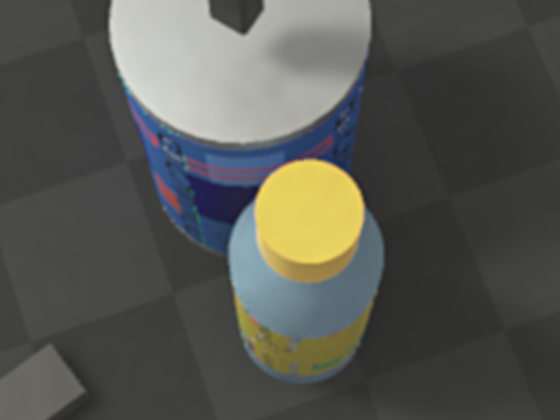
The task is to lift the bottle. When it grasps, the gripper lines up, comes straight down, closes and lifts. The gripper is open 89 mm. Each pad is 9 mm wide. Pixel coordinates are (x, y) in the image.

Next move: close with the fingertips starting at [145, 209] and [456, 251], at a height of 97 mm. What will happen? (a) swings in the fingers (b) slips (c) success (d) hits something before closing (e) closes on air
c
